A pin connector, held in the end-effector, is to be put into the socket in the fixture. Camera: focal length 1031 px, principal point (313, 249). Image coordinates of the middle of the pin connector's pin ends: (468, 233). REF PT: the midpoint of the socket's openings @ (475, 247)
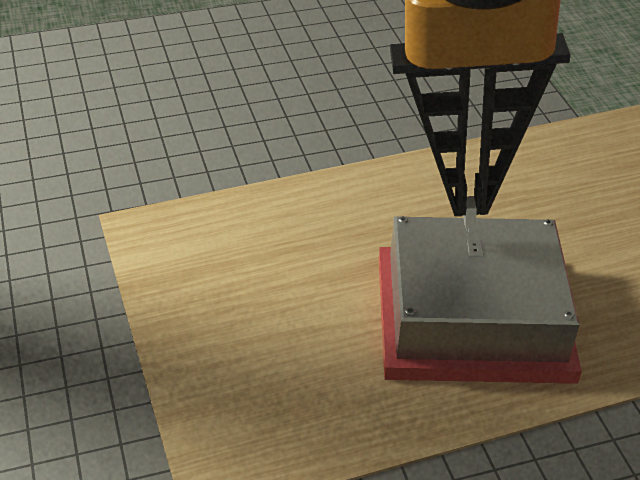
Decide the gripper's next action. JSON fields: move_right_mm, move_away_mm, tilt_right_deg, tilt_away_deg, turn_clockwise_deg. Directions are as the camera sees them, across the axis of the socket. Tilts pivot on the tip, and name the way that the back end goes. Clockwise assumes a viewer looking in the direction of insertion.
{"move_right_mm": 5.4, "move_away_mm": -2.6, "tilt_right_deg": 5, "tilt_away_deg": 1, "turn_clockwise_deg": 2}

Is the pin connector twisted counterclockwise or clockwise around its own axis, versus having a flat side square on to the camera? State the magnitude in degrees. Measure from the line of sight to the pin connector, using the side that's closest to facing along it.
Hard to tell from this view: probably between 3° counterclockwise and 35° counterclockwise. A closer look or another angle would help.

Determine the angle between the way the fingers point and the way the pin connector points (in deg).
0

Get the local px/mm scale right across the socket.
1.7

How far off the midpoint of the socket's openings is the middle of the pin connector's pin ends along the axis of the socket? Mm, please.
8 mm

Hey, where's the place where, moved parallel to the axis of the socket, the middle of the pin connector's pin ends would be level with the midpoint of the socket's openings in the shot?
(466, 242)
